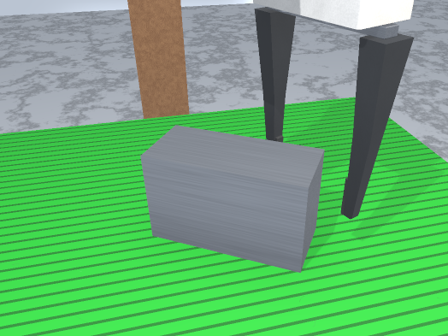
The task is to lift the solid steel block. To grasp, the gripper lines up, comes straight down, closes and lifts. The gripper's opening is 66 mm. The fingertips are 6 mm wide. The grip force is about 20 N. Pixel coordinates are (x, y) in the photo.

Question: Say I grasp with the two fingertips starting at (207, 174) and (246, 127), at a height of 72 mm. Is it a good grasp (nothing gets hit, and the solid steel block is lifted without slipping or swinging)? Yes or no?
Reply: No
